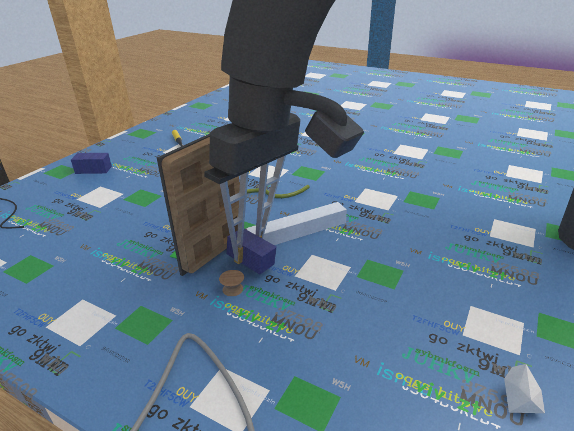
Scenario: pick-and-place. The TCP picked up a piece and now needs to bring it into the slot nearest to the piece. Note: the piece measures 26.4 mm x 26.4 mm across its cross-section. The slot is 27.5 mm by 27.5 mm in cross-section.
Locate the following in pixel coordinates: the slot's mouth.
(230, 230)
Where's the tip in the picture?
(234, 240)
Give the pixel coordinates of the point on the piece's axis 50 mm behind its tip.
(266, 259)
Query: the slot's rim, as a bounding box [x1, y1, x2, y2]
[221, 215, 238, 244]
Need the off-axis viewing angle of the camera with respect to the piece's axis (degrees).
58°
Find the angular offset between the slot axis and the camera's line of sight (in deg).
54°
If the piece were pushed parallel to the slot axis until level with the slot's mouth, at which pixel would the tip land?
(224, 236)
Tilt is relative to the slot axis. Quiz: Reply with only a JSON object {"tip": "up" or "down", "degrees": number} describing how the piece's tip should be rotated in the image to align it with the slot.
{"tip": "down", "degrees": 5}
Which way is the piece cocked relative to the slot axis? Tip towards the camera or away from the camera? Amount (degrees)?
Towards, 3°
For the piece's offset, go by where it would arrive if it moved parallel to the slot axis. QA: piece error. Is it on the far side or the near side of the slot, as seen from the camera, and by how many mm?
Near side, 6.4 mm
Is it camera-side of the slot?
Yes.
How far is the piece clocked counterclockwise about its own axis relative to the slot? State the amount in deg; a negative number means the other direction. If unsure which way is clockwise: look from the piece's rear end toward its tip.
-5
